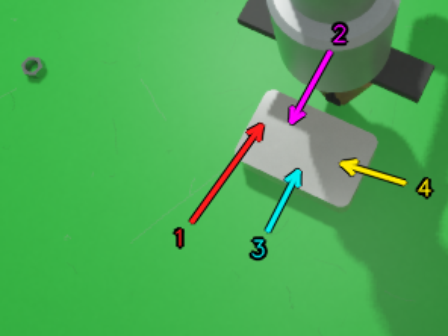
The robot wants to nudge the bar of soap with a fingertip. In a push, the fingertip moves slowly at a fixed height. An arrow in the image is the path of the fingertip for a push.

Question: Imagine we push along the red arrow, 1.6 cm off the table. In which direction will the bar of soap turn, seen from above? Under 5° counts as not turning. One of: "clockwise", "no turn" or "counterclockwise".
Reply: clockwise
